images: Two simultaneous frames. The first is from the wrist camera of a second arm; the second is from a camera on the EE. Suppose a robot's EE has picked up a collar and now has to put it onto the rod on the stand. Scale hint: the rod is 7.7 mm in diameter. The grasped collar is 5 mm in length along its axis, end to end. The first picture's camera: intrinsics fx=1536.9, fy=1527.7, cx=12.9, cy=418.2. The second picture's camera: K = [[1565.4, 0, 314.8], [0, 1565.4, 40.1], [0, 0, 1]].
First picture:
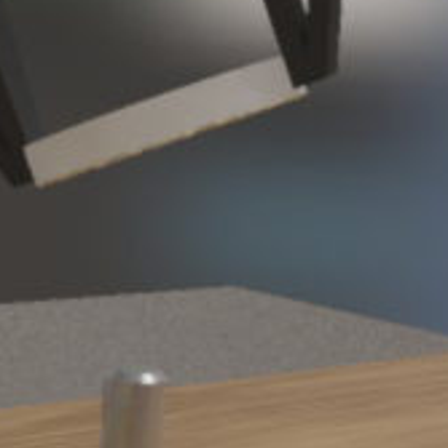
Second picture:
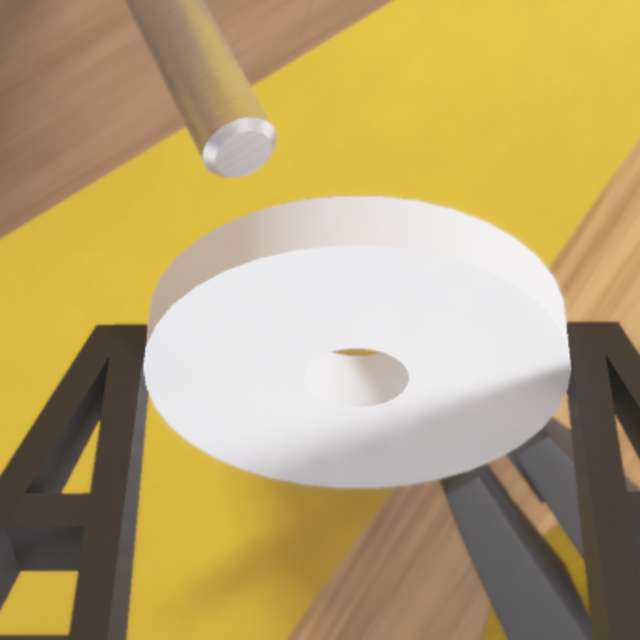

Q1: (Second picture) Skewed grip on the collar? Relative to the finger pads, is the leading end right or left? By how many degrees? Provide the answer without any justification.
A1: 0 degrees

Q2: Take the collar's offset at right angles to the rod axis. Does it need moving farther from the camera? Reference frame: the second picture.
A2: Yes.

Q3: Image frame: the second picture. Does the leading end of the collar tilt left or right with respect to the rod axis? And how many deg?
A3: 23 degrees right

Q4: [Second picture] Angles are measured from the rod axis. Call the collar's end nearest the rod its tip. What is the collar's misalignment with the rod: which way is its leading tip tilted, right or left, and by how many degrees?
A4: Right, 23 degrees
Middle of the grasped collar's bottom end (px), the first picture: [170, 141]
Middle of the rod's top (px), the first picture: [135, 369]
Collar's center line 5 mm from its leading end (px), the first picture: [157, 102]
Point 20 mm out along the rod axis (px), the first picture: [147, 209]
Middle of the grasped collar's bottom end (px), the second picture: [356, 326]
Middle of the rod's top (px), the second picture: [243, 154]
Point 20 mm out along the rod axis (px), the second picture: [318, 298]
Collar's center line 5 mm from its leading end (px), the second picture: [356, 377]
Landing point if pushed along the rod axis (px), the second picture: [244, 117]
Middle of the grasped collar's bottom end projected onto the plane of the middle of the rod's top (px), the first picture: [153, 363]

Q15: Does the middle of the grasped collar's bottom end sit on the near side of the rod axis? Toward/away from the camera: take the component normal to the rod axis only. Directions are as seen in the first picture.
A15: No

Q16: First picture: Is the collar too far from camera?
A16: Yes
